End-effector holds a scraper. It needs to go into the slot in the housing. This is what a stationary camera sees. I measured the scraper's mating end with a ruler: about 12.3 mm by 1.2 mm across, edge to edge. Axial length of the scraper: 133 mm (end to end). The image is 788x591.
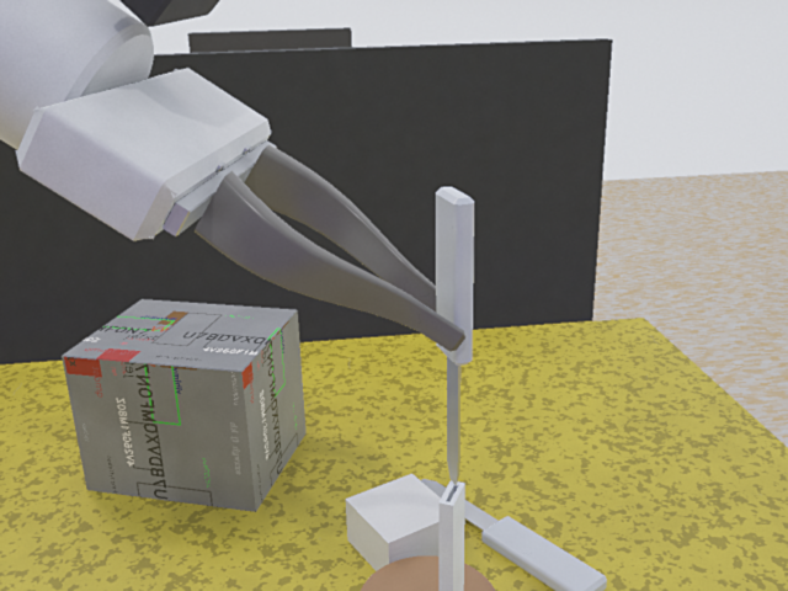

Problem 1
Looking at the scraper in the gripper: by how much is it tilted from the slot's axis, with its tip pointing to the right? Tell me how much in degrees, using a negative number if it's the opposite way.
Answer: 0

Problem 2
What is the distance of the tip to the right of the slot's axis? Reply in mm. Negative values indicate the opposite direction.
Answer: 1

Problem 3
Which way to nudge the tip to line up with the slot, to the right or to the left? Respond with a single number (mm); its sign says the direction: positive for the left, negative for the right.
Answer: 1

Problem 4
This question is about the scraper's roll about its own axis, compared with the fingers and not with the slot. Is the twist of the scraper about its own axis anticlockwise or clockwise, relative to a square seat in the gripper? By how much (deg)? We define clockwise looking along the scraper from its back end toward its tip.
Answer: 26° anticlockwise

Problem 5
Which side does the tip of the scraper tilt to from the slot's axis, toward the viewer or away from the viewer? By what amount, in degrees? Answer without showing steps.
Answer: 0°

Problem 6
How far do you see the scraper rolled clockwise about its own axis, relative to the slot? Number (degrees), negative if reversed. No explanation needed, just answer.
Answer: -40

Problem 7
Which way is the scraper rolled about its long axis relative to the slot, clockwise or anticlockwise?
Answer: anticlockwise

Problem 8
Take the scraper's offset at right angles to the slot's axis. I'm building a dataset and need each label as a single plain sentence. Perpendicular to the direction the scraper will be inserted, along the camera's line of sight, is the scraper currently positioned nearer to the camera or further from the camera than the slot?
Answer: It is positioned further from the camera.
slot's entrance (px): (452, 492)
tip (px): (453, 481)
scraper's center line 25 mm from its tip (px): (453, 433)
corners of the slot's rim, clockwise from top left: (454, 484), (458, 485), (449, 501), (445, 500)
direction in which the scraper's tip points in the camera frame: [0.03, 0.93, 0.36]
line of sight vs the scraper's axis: 56°
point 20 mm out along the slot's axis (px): (452, 454)
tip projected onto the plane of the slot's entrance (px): (453, 488)
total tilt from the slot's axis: 0°
